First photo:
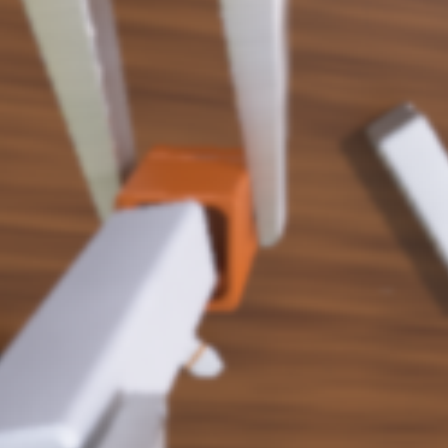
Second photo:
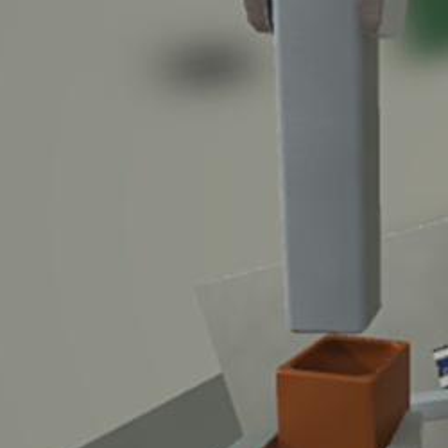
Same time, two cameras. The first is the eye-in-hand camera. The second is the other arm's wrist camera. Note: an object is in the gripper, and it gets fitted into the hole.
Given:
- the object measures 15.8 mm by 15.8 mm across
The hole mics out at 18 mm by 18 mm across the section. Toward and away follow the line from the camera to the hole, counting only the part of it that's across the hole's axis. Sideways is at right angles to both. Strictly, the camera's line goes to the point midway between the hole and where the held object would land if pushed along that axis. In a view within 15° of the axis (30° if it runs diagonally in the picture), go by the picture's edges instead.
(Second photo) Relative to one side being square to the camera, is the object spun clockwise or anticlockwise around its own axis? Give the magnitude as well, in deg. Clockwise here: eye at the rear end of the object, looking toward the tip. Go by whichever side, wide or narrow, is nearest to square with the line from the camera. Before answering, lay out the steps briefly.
Across its tip, its midline runs from (302, 319) to (370, 321)
Square to the camera, that would run from (300, 323) to (370, 318)
So it's rolled about 17° clockwise
Answer: 17° clockwise
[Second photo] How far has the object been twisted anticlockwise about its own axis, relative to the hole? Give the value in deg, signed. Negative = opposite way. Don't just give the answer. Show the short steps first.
Across its tip, its midline runs from (302, 319) to (370, 321)
Matched to the hole, that would run from (305, 317) to (367, 323)
So it's rolled about 11° anticlockwise
Answer: 11
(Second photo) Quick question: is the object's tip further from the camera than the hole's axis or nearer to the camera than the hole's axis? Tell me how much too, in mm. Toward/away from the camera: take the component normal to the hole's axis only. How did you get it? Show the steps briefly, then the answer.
The second photo: tip at (336, 320), hole at (347, 354)
The first photo: tip at (163, 248), hole at (175, 253)
Let g be the gap along the axis, d the offset away from the second photo's camera, and s the offset to the right in the second photo
s ≈ -2.1 mm
In the second photo it looks 7.0 mm out along the axis: 0.92 g + 0.38 d = 7.0
In the first photo it looks -2.2 mm across the axis (right is positive): 0.79 d - 0.61 s = -2.2
Solving: g = 9.4 mm, d = -4.4 mm
Answer: 4.4 mm nearer
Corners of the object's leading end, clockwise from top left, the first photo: (115, 215), (196, 203), (211, 281), (130, 293)
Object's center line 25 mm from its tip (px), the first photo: (125, 312)
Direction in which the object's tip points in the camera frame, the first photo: [0.00, -0.16, 0.99]
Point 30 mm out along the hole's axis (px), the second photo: (345, 219)
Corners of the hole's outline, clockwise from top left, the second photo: (285, 367), (329, 336), (401, 343), (368, 376)
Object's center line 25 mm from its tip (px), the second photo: (333, 201)
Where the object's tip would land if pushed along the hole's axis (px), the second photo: (337, 363)
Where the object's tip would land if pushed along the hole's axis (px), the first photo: (174, 227)
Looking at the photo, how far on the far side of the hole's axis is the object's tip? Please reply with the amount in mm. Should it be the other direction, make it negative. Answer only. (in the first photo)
-4.3
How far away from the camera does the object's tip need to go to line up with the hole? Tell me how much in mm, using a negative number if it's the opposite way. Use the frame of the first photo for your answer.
4.3
